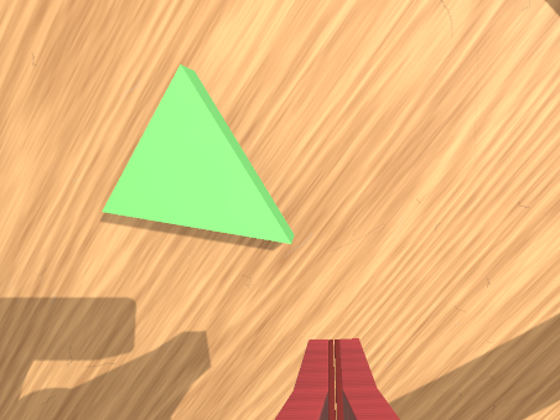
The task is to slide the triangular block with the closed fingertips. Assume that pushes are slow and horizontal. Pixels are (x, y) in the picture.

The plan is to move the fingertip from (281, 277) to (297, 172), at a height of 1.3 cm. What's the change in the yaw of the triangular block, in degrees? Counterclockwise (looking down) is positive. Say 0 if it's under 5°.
42

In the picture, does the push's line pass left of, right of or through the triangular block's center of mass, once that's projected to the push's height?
Right of it

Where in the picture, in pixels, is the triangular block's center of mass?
(199, 176)
